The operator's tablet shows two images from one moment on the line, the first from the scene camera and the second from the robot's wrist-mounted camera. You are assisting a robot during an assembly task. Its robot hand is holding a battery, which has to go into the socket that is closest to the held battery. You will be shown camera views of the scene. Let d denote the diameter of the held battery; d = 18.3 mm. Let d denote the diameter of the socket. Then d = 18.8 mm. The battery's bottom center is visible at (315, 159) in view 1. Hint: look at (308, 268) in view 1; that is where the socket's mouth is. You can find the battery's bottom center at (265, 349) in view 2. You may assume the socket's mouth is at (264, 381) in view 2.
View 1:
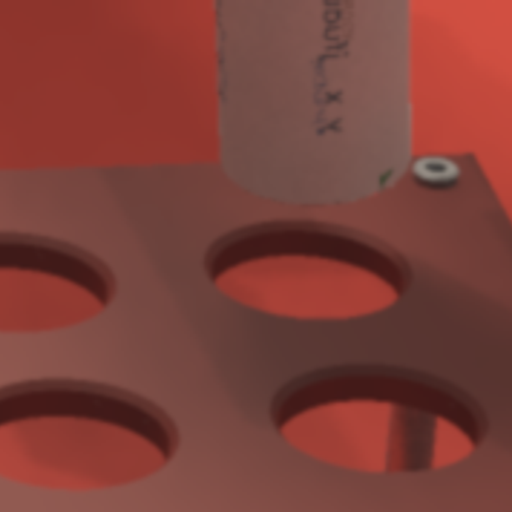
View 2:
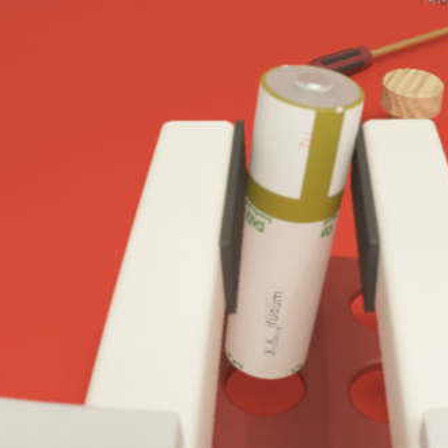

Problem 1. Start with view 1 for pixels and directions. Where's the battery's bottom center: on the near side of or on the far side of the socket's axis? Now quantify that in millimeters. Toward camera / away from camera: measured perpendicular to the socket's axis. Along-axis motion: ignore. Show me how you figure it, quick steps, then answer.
View 1: bottom at (315, 159), socket at (308, 268)
View 2: bottom at (265, 349), socket at (264, 381)
Let g be the gap along the axis, d the offset away from view 1's camera, and s the offset to the right in view 1
s ≈ -0.1 mm
In view 1 it looks 10.4 mm out along the axis: 0.89 g + 0.47 d = 10.4
In view 2 it looks 7.3 mm out along the axis: 0.63 g - 0.73 d + 0.26 s = 7.3
Solving: g = 11.7 mm, d = 0.0 mm
Final answer: 0.0 mm
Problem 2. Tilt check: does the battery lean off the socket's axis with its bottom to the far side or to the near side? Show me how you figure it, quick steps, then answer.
Bottom at (315, 159)
10 mm back along its center line: (313, 67)
If it were straight, that would be at (322, 64)
The difference has a component of 3.2 px to the near side
At about 4.58 px/mm, that's 3.2 / 4.58 = 0.7 mm
Its upper end leans asin(0.7 / 10) = 4° that way, so its bottom points to the far side
Final answer: far side
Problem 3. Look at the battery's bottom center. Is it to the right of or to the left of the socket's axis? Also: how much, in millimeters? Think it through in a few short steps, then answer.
Bottom at (315, 159), socket at (308, 268)
Gap along the axis ≈ 11.7 mm
Pushed straight in, it lands at (307, 267)
Its miss has a component of 0.7 px left
Scale that way ≈ 10.31 px/mm
Offset = 0.7 / 10.31 = 0.1 mm
Final answer: 0.1 mm left
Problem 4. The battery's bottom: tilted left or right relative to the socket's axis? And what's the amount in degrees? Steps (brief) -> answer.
Bottom at (315, 159)
10 mm back along its center line: (313, 67)
If it were straight, that would be at (322, 64)
The difference has a component of 8.9 px left
At about 10.57 px/mm, that's 8.9 / 10.57 = 0.8 mm
Its upper end leans asin(0.8 / 10) = 5° that way, so its bottom points right
Final answer: 5° right
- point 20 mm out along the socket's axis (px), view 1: (322, 81)
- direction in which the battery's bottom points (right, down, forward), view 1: [-0.01, 0.80, 0.61]
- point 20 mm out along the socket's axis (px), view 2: (266, 323)
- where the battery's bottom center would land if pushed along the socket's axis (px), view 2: (264, 381)
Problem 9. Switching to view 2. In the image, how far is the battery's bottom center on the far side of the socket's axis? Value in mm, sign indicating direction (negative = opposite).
-0.2
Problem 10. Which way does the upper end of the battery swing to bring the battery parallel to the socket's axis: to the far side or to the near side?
near side
